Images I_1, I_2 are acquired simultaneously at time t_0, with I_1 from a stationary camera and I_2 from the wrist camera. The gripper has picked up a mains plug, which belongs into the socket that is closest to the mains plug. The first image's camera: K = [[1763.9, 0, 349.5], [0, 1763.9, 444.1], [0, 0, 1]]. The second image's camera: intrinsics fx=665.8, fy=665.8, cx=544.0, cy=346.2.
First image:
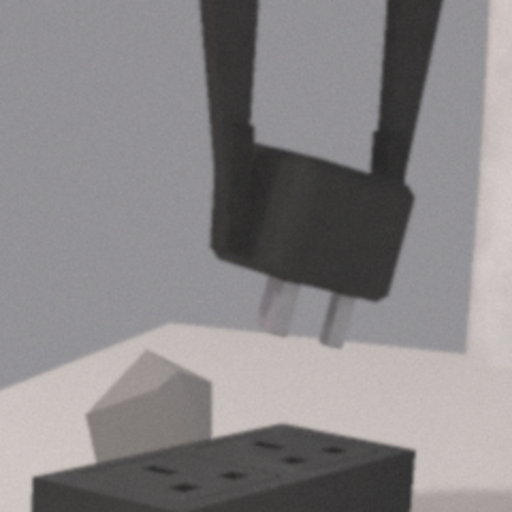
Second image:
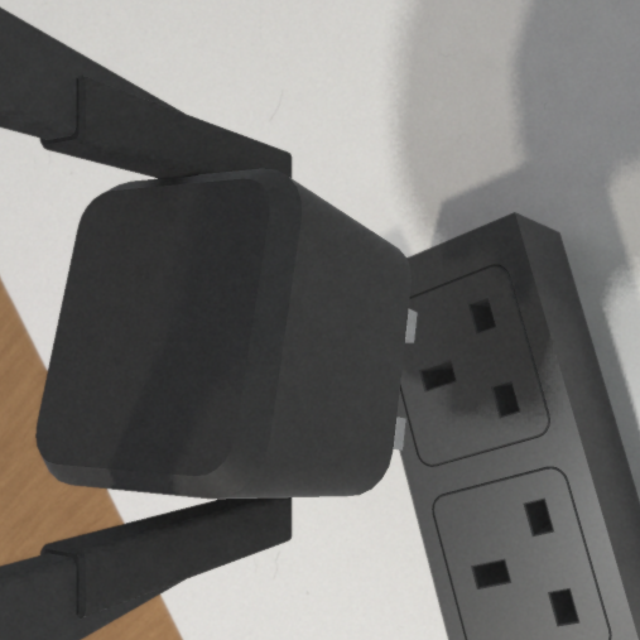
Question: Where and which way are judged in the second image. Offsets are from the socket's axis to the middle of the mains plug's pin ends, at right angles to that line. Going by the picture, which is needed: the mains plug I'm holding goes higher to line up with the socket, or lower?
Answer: higher
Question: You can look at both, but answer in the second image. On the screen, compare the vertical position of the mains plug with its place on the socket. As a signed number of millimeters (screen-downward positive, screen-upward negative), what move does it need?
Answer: -1 mm
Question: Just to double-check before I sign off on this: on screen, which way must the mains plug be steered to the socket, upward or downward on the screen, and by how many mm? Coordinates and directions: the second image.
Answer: Upward, 1 mm
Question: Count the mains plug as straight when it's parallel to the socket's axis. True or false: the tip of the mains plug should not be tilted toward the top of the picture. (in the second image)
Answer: False
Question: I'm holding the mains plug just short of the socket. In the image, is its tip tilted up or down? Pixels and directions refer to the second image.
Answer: Down
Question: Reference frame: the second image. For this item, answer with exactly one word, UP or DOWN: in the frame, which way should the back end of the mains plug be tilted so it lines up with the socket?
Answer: DOWN
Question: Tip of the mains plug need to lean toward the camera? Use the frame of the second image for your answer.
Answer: Yes
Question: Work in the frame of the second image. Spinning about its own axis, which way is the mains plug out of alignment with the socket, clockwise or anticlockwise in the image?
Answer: It's out clockwise.
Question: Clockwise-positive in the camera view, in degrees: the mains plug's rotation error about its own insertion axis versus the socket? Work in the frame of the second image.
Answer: 17°
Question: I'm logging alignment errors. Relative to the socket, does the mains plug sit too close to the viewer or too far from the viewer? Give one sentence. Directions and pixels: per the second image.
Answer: It sits too far from the viewer.
